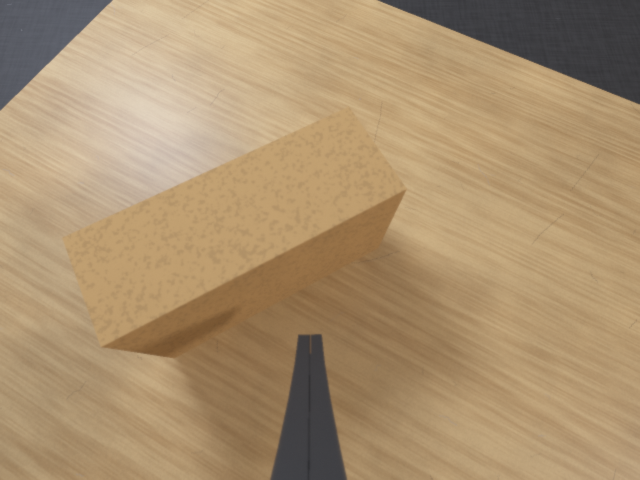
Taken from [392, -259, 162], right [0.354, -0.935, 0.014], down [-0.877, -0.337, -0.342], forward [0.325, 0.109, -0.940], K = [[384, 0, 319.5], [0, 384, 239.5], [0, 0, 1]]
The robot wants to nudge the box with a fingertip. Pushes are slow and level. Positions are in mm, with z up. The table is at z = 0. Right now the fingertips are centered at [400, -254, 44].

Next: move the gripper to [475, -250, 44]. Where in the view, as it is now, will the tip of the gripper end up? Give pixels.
[375, 140]

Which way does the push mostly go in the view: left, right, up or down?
up

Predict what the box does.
It slides, and turns counterclockwise by about 20° (seen from above).
